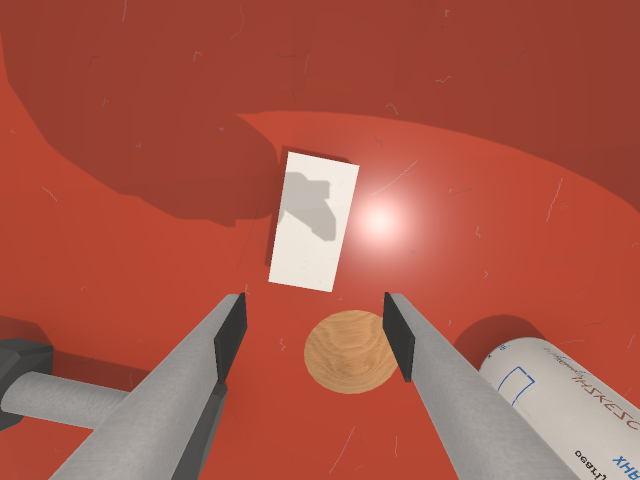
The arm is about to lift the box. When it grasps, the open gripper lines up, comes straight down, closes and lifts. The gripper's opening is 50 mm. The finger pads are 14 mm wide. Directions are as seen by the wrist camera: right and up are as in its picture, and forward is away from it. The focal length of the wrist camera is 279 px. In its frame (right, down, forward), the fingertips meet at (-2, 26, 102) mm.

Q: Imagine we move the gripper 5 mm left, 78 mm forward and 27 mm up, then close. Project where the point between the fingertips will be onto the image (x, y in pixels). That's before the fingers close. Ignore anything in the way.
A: (309, 237)

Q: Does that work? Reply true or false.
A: true

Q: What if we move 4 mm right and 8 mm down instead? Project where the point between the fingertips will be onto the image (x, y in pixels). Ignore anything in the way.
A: (327, 331)

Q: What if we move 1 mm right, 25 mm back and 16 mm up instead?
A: (316, 273)

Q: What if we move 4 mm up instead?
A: (315, 298)

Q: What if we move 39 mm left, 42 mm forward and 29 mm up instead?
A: (241, 234)
